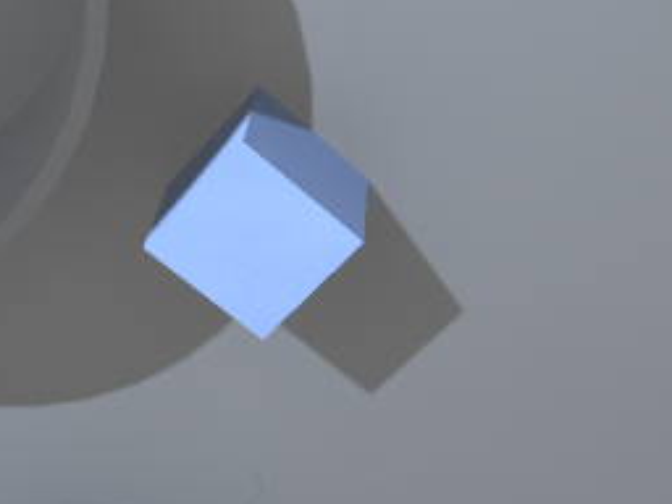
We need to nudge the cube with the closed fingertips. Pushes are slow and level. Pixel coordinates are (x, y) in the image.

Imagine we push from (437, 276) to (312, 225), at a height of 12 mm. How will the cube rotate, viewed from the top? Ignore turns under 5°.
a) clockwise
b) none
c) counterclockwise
b
